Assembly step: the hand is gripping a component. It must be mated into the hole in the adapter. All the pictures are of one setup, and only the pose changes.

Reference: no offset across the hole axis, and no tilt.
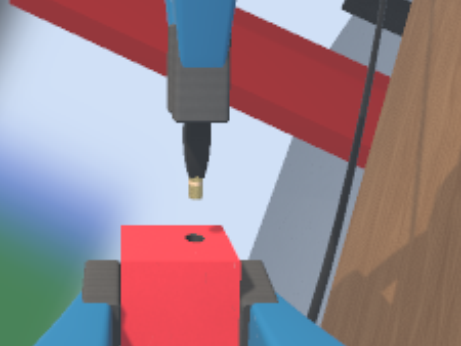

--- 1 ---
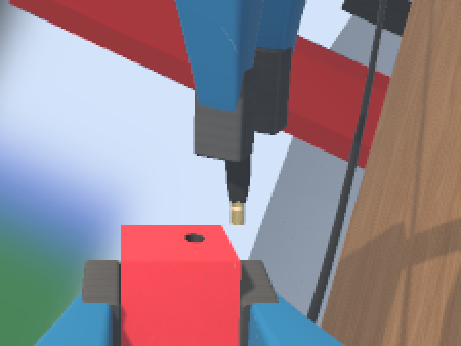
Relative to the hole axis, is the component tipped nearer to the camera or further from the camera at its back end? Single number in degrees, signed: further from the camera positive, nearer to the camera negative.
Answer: +12.0
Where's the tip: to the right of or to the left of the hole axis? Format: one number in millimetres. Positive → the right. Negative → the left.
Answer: +9
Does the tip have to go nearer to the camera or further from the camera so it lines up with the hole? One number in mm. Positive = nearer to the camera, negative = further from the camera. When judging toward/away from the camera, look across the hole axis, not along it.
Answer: +1
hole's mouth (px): (194, 237)
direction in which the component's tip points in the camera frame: [-0.01, 1.00, -0.05]

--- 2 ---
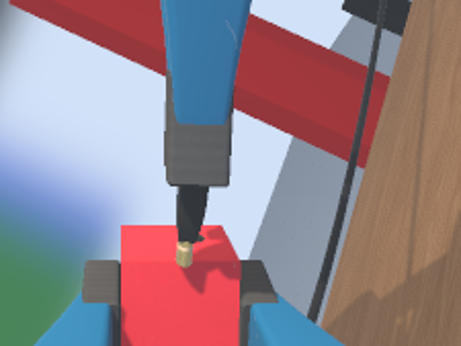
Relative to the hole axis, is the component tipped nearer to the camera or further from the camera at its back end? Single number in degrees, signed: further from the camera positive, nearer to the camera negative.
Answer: -0.2
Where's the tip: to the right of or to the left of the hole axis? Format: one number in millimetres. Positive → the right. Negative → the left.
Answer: -2
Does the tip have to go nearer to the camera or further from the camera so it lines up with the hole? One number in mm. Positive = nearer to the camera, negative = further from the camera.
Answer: -19
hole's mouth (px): (194, 237)
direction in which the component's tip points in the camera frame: [-0.11, 0.98, 0.17]

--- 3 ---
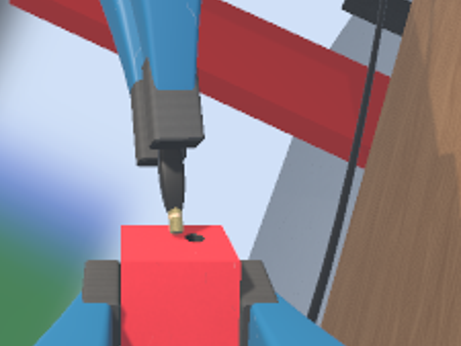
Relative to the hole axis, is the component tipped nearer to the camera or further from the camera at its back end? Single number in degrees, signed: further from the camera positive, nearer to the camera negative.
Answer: +22.8
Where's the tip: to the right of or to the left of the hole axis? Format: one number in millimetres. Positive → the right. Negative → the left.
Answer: -4
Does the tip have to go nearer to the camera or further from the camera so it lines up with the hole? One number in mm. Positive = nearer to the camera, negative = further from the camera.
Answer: 0
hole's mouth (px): (194, 237)
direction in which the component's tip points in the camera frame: [0.08, 0.97, -0.24]

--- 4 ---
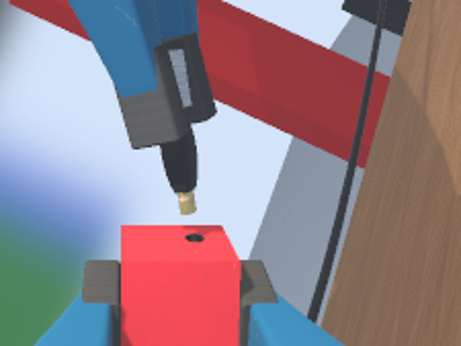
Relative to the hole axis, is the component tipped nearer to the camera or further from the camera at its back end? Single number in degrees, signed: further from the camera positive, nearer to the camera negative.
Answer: +3.5
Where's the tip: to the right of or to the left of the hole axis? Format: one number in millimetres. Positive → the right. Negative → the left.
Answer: -1
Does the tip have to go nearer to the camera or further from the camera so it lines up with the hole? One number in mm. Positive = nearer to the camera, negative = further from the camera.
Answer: -1
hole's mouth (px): (194, 237)
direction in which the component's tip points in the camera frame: [0.16, 0.98, 0.08]
